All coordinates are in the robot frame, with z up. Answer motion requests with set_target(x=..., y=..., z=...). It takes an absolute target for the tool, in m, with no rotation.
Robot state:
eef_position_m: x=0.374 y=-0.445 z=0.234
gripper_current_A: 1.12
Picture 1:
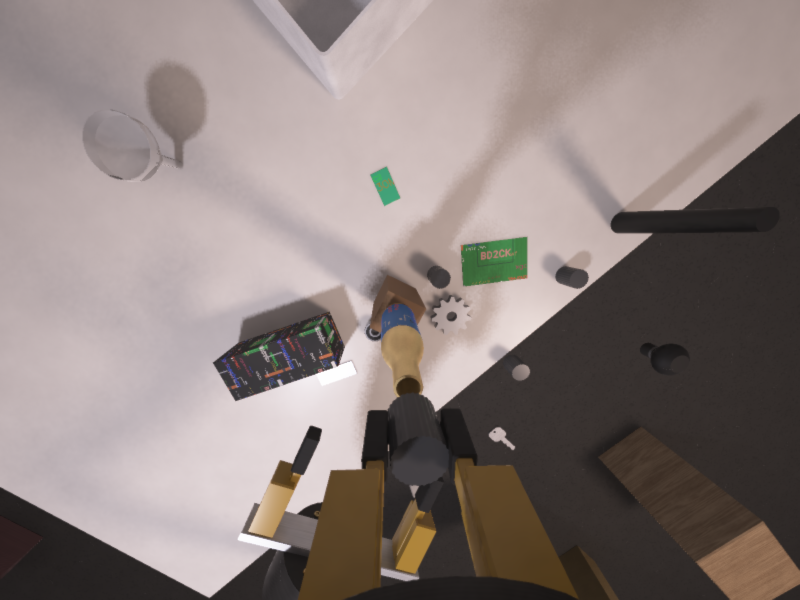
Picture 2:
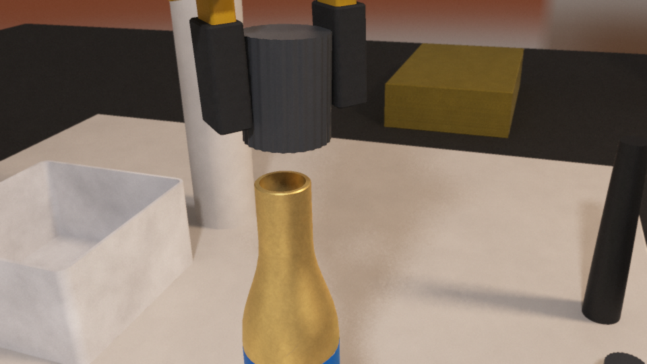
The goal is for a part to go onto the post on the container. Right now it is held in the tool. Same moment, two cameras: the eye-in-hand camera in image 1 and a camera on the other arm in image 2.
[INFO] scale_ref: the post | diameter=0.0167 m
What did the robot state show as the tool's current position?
x=0.374 y=-0.445 z=0.234
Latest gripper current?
1.12 A
